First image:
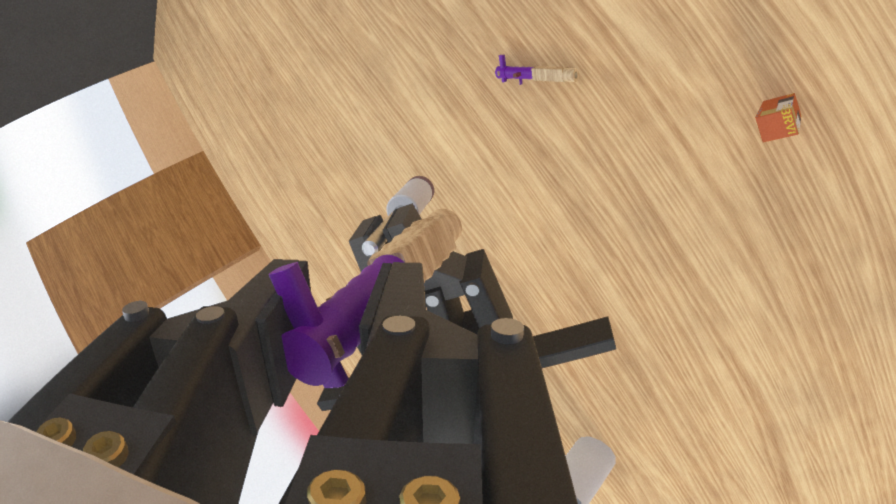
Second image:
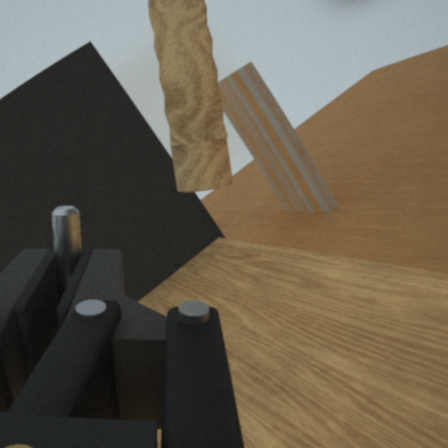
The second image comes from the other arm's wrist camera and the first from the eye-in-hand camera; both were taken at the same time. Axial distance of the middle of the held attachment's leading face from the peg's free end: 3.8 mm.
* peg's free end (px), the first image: (369, 249)
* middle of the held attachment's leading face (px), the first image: (444, 225)
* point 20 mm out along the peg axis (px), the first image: (347, 275)
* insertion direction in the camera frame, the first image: [0.16, -0.37, 0.91]
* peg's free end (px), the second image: (65, 207)
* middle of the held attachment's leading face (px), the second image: (205, 187)
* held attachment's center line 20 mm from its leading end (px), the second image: (189, 85)
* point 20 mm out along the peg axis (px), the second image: (61, 106)
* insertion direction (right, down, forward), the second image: [0.00, 0.96, 0.28]
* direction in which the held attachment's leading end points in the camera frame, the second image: [0.16, 0.96, 0.22]
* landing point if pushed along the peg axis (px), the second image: (205, 206)
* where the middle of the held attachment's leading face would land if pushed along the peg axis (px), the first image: (446, 221)
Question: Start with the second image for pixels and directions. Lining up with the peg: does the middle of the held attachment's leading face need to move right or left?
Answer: left
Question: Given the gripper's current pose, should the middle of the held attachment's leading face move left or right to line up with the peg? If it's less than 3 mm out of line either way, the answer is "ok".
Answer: left
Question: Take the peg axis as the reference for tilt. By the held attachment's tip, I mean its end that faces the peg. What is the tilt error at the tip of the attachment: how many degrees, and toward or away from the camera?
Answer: 4.2° toward the camera
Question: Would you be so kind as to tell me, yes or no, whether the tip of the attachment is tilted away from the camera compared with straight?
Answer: No
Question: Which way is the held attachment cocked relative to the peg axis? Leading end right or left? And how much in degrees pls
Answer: 8.8° right
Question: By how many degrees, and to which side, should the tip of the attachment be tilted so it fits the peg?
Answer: 8.8° to the left
